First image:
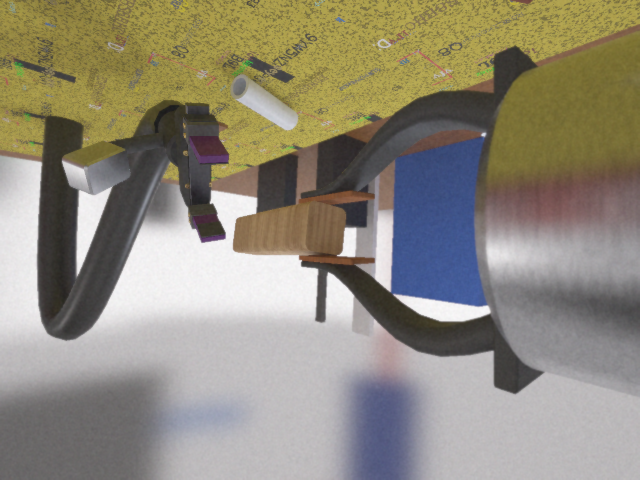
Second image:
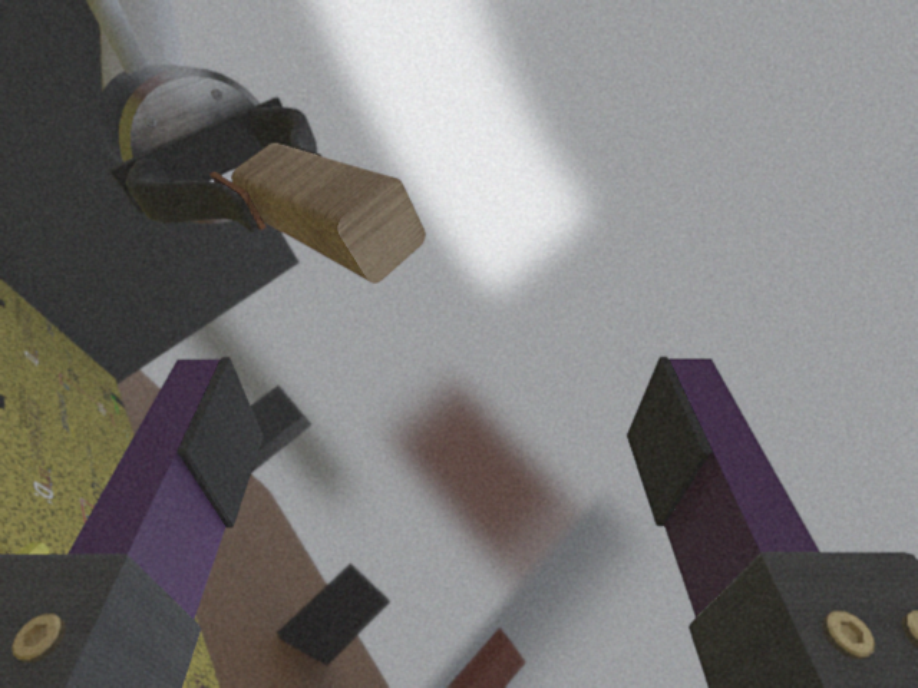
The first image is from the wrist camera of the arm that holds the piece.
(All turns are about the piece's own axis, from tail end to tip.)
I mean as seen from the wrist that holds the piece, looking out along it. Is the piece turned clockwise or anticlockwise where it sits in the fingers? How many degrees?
8.7° clockwise
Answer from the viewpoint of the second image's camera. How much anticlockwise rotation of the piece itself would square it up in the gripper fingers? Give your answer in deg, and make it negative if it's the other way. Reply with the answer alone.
-8.7
